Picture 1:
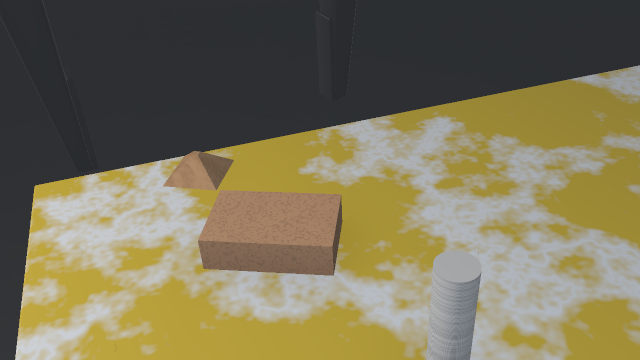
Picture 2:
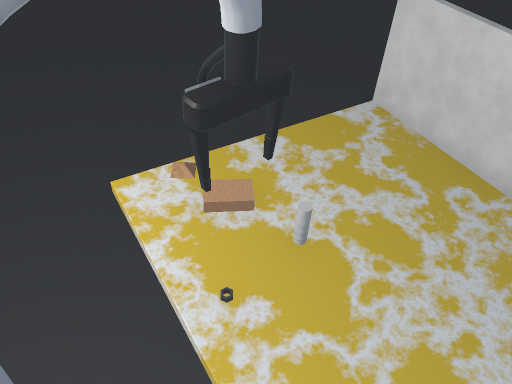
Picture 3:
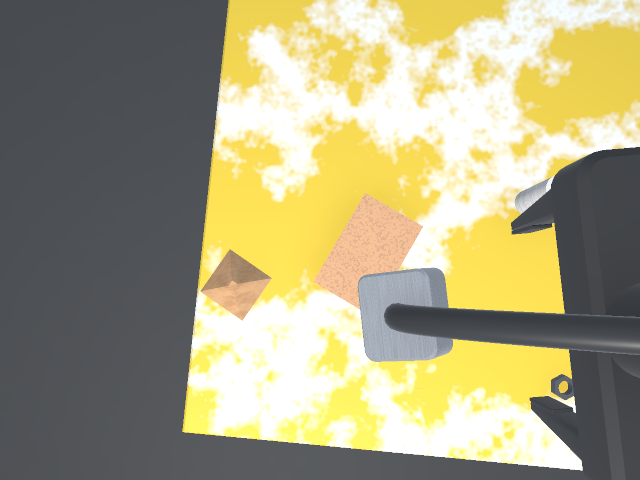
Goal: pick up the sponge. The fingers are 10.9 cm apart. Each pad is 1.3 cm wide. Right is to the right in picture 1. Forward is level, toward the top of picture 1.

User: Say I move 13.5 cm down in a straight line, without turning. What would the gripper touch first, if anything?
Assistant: Nothing
